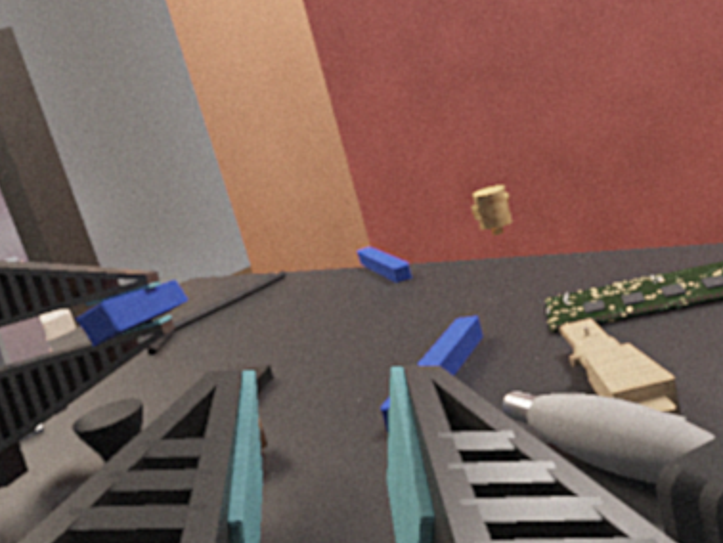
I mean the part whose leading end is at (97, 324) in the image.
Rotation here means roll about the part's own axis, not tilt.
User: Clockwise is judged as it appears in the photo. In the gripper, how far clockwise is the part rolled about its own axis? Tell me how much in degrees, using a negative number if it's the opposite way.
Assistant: -15
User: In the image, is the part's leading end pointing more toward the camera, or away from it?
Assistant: Toward
